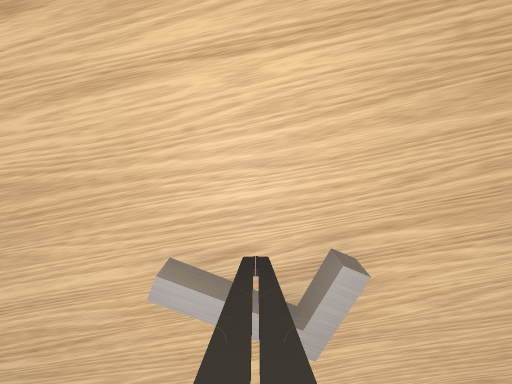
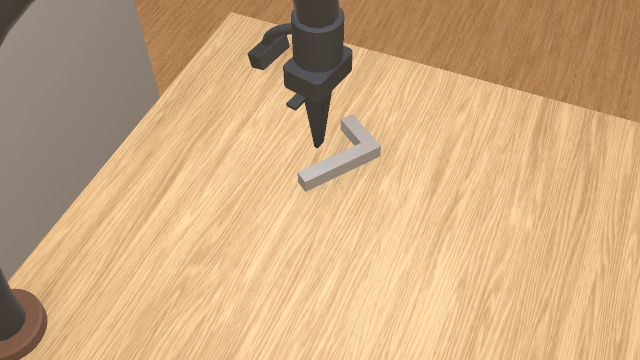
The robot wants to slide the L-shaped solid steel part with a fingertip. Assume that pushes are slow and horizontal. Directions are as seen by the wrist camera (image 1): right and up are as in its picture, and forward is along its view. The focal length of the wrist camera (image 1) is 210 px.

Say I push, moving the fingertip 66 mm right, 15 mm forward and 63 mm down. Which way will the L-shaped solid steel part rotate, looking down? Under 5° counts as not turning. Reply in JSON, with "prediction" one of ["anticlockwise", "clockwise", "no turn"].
{"prediction": "clockwise"}

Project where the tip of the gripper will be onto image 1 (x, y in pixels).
(346, 338)

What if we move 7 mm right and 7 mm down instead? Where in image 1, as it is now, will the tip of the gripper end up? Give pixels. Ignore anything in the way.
(267, 270)

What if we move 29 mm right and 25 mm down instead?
(300, 297)

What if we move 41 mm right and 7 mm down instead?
(318, 270)

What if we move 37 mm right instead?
(313, 259)

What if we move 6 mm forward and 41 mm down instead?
(255, 316)
